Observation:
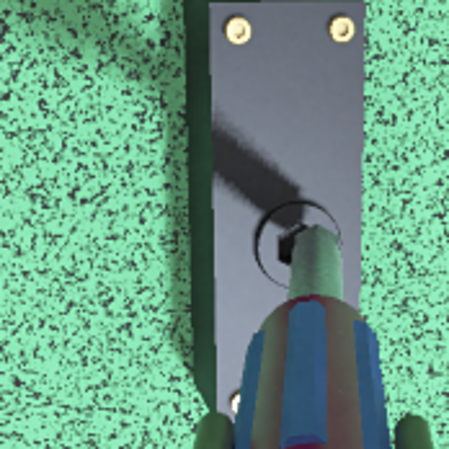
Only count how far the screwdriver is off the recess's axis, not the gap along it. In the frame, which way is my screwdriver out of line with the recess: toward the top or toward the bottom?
top
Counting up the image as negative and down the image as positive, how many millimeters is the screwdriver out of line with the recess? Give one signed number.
-3.4 mm
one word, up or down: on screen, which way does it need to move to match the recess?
down
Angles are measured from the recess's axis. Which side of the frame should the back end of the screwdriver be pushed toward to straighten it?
Right
